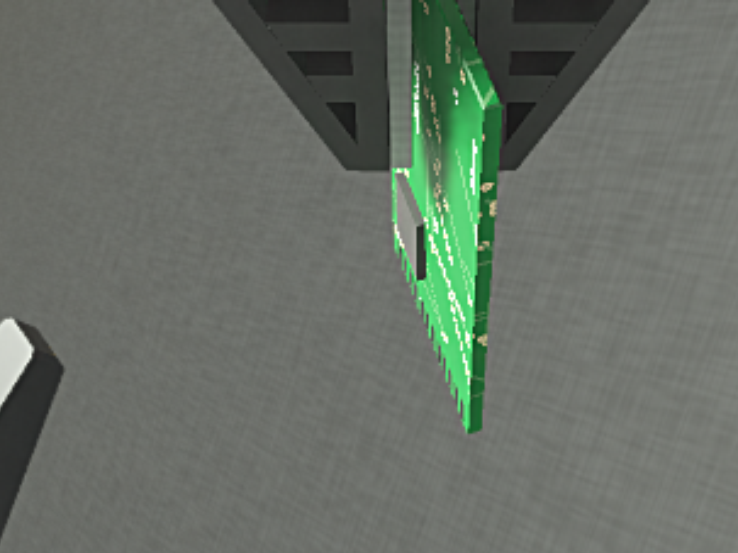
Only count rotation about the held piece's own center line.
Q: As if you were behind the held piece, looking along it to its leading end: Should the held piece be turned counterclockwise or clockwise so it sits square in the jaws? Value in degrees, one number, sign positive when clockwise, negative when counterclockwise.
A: 19
